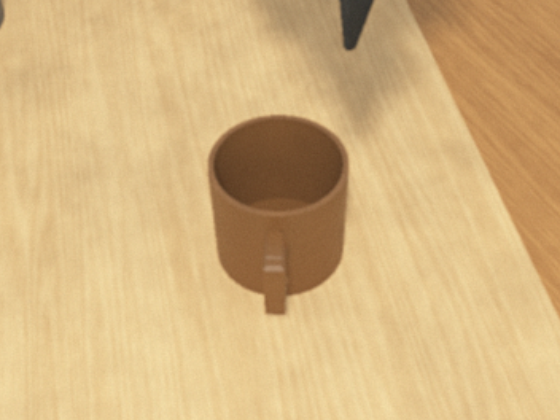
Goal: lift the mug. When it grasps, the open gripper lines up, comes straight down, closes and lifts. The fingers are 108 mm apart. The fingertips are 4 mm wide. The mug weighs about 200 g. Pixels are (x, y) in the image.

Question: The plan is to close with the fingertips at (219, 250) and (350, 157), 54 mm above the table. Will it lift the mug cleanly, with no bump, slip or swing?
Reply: Yes.
